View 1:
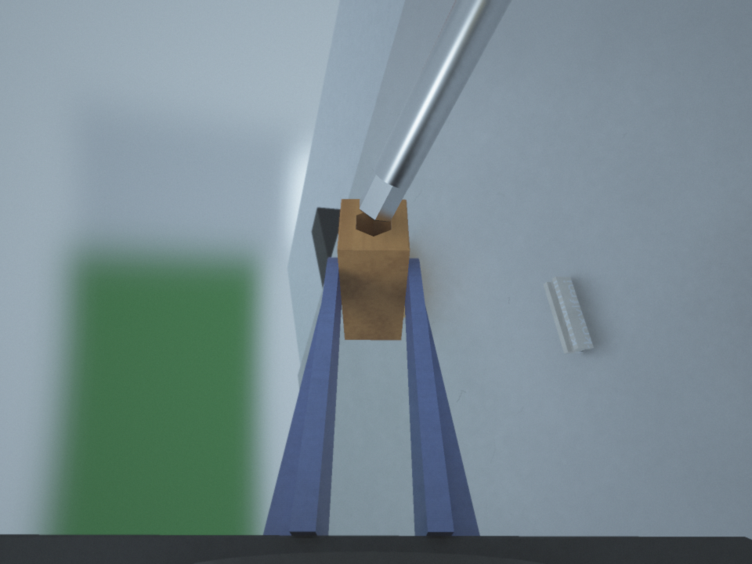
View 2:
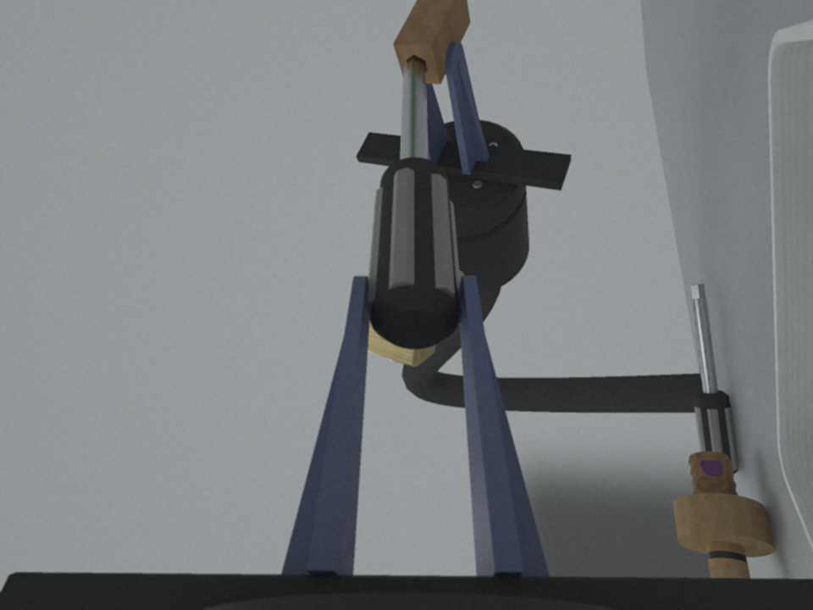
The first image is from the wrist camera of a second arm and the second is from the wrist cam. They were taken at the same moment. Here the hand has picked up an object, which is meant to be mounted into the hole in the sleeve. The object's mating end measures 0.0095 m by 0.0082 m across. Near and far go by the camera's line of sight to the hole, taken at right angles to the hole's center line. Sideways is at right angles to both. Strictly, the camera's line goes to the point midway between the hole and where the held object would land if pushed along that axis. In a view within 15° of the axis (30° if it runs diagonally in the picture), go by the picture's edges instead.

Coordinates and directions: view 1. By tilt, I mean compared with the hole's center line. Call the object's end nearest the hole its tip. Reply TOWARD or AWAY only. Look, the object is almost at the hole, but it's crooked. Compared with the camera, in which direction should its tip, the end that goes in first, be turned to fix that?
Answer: AWAY

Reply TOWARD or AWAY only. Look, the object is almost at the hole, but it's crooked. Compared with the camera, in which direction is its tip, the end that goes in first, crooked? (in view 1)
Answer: TOWARD

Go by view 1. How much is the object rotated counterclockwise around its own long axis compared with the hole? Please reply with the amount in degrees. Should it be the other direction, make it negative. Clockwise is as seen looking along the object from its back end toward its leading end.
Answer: -2

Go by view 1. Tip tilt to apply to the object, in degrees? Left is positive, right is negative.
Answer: -25°

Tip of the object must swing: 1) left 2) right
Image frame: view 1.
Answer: 2

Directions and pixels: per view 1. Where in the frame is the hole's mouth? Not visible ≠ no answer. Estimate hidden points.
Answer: (373,222)

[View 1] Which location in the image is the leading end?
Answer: (373,212)

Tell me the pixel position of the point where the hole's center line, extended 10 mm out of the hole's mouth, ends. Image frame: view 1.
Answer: (373,190)

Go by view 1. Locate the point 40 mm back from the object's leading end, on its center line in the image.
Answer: (458,48)

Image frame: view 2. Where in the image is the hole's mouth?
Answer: (417,65)

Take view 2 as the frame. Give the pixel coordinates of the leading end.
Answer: (414,70)

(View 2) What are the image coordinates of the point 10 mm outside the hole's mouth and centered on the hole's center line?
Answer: (408,82)

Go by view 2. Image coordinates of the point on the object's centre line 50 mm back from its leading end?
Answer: (414,133)

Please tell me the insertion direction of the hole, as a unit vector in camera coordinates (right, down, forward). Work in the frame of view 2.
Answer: [0.37, -0.87, 0.33]

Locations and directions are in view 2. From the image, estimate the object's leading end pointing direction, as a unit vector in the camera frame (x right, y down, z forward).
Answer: [0.01, -0.77, 0.64]

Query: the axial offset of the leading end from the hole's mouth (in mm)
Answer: 3.1 mm

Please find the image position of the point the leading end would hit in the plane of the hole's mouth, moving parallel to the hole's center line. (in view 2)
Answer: (416,65)

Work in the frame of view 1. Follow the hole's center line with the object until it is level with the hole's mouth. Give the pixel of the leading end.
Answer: (373,222)
